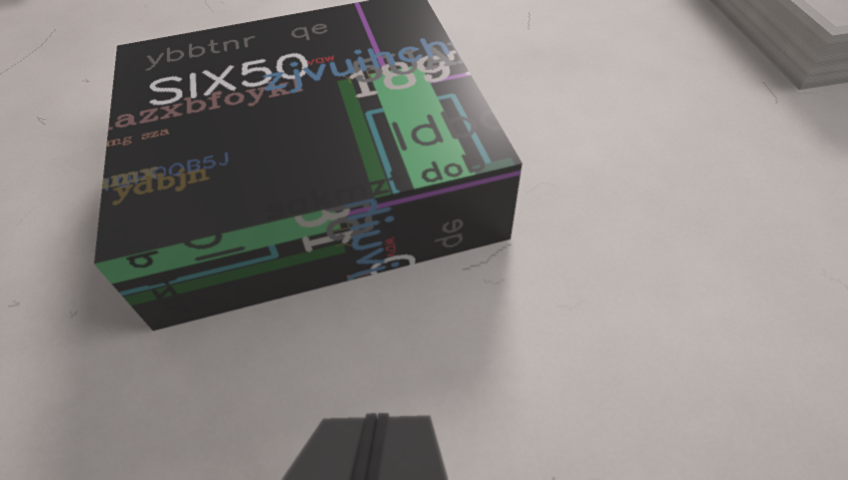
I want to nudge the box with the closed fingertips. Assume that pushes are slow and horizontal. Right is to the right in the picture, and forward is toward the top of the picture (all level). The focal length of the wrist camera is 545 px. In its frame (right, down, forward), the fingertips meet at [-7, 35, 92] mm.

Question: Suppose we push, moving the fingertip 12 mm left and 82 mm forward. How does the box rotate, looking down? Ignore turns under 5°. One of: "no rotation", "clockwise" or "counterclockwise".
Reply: counterclockwise

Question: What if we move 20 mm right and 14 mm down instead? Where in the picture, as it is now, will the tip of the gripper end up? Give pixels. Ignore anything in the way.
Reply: [492, 472]

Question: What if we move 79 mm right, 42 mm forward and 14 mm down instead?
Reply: [735, 280]

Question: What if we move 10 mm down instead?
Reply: [384, 466]
